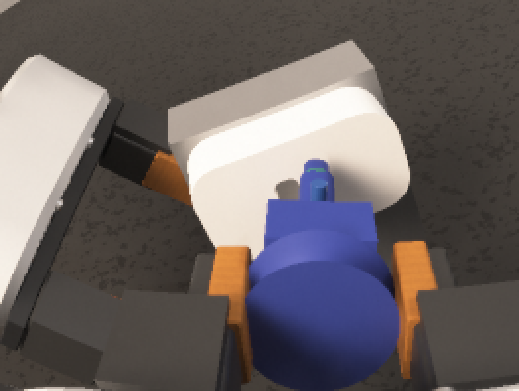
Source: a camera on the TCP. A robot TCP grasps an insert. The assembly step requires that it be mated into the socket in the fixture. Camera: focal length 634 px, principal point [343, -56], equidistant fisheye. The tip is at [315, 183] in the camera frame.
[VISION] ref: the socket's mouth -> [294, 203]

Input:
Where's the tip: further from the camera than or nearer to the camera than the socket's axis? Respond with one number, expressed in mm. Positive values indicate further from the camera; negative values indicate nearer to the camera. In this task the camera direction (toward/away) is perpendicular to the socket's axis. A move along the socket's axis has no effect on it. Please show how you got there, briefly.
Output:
Tip at [315, 183], socket at [294, 203]
Gap along the axis ≈ 4.1 mm
Pushed straight in, it lands at [312, 176]
Its miss has a component of 19.3 px nearer to the camera
Scale that way ≈ 2.82 px/mm
Offset = 19.3 / 2.82 = 6.8 mm
So: -6.8
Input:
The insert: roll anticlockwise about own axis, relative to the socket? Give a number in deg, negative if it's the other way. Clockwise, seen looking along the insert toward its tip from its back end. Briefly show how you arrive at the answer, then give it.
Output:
Across its tip, its midline runs from [303, 183] to [327, 184]
Matched to the socket, that would run from [304, 186] to [326, 180]
So it's rolled about 20° clockwise
So: -20
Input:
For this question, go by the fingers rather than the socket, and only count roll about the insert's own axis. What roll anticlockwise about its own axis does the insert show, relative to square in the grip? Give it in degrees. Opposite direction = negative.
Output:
-4
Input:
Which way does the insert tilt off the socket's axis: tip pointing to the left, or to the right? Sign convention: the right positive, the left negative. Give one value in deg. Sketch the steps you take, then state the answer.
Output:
Tip at [315, 183]
50 mm back along its center line: [317, 310]
If it were straight, that would be at [368, 304]
The difference has a component of 48.8 px to the left
At about 4.73 px/mm, that's 48.8 / 4.73 = 10.3 mm
Its back end leans asin(10.3 / 50) = 12° that way, so its tip points to the right
So: 12
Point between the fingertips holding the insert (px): [322, 277]
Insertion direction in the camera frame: [-0.26, -0.20, 0.95]
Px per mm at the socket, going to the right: 3.5
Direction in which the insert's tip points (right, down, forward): [-0.05, -0.21, 0.98]
